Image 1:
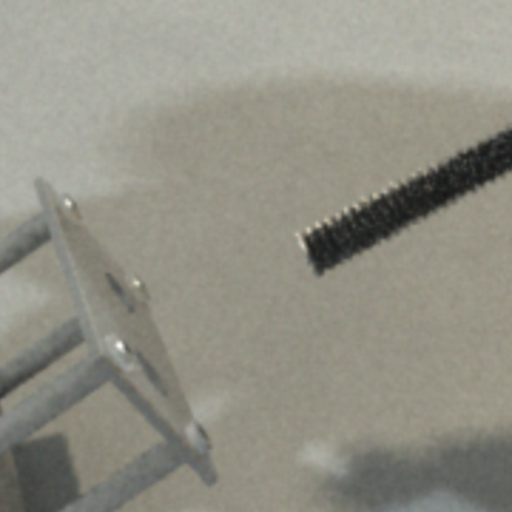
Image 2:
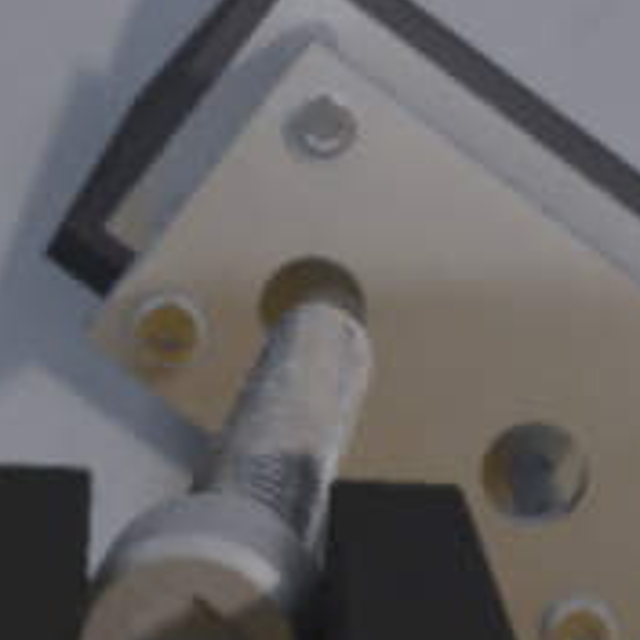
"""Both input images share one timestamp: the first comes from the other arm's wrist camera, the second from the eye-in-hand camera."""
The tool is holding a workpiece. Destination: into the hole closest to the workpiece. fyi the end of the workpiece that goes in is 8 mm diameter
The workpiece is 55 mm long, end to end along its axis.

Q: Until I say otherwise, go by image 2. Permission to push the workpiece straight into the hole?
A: No. Tilt the workpiece's tail end 8 degrees to the right and 4 degrees further from the camera, pivoting on its tip. Shift the workpiece 6.5 mm further from the camera. Then push it straight in.
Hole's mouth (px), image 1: (151, 374)
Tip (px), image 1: (306, 255)
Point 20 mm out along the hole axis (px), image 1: (254, 303)
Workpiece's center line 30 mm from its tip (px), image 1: (483, 163)
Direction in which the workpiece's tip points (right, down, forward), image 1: [-0.87, 0.46, 0.19]
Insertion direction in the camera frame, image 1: [-0.82, 0.57, 0.09]
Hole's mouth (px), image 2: (312, 309)
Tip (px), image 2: (319, 357)
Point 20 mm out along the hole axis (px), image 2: (318, 391)
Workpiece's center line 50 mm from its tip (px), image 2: (206, 624)
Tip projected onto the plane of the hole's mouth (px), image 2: (309, 234)
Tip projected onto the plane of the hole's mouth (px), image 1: (140, 370)
